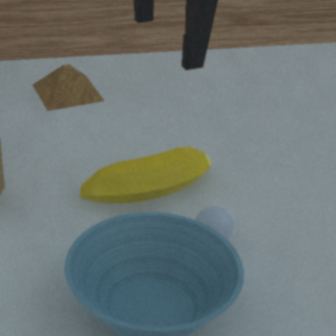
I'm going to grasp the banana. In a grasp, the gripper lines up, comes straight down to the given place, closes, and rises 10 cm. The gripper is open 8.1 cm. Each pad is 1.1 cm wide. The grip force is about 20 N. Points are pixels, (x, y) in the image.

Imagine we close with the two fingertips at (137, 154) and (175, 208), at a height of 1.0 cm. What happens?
It's held firmly, and lifts cleanly.
